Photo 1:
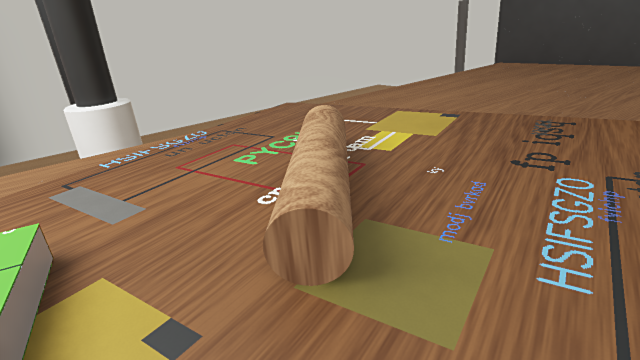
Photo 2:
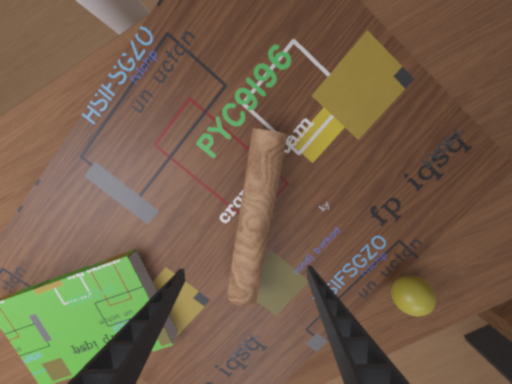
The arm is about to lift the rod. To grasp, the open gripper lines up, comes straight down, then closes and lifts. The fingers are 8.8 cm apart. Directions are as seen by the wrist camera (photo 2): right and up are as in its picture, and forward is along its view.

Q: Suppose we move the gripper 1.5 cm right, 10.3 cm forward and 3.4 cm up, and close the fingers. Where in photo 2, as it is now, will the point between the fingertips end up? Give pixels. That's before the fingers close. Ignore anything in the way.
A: (263, 213)

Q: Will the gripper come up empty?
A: No
